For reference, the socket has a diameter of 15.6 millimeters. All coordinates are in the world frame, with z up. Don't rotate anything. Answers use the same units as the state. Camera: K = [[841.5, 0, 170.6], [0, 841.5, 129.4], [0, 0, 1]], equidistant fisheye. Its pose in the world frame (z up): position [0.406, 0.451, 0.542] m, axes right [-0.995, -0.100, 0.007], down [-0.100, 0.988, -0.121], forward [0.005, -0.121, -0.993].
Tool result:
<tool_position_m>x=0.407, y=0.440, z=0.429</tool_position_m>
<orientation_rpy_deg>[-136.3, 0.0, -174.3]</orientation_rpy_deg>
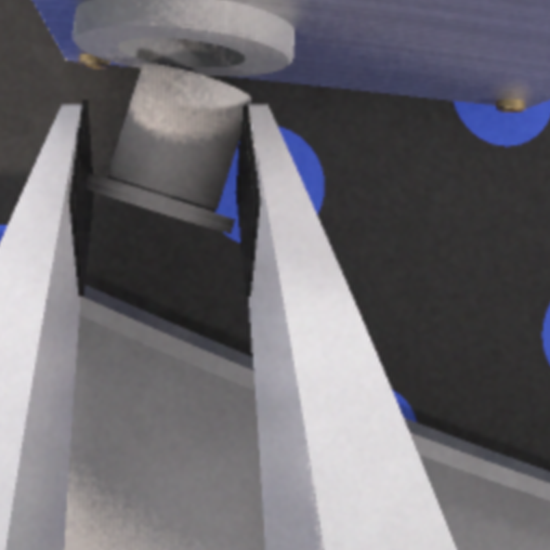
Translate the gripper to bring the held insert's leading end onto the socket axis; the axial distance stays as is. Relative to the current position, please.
x=0.002, y=0.000, z=0.010
